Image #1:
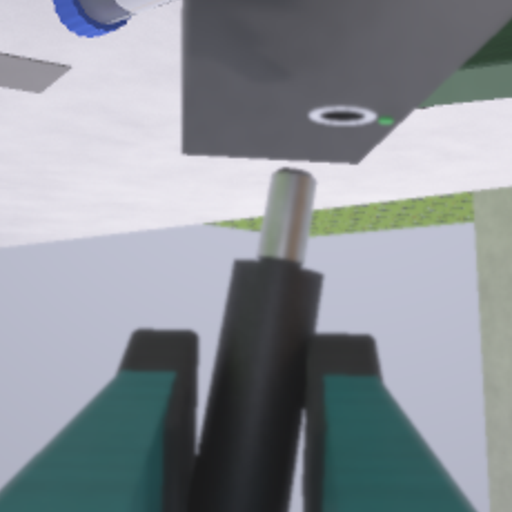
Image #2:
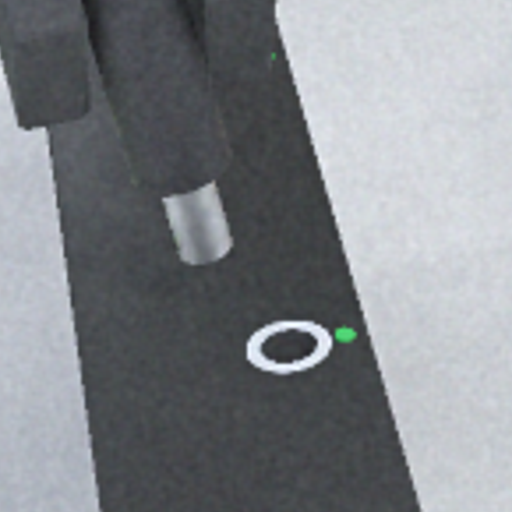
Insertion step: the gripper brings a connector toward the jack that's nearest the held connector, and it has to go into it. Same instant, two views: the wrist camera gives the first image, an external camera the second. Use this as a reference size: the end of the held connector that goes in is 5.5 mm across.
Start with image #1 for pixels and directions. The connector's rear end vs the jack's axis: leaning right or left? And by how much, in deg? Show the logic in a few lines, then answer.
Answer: Tip at [295, 171]
30 mm back along its center line: [246, 459]
If it were straight, that would be at [285, 462]
The difference has a component of 38.7 px left
At about 9.67 px/mm, that's 38.7 / 9.67 = 4.0 mm
Its rear end leans asin(4.0 / 30) = 8° that way, so its tip points right
So: left, 8 degrees
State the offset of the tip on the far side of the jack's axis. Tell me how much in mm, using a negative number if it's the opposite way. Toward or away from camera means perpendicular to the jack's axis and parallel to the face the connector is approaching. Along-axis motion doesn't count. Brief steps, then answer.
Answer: Image #1: tip at [295, 171], jack at [342, 115]
Image #2: tip at [207, 254], jack at [288, 346]
Let g be the gap along the axis, d the offset away from image #1's camera, and s the offset to the right in image #1
s ≈ -5.7 mm
In image #1 it looks 6.6 mm out along the axis: 0.97 g + 0.26 d + 0.01 s = 6.6
In image #2 it looks 10.3 mm out along the axis: 0.82 g - 0.56 d + 0.13 s = 10.3
Solving: g = 8.7 mm, d = -6.9 mm
So: -6.9
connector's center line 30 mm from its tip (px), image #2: [134, 8]
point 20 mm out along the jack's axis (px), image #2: [270, 181]
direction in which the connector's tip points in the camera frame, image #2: [0.20, 0.88, 0.43]
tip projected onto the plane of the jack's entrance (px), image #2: [216, 325]
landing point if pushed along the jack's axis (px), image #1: [297, 100]
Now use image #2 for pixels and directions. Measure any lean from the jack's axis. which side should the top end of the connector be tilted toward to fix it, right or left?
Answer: right
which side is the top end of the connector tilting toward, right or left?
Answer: left
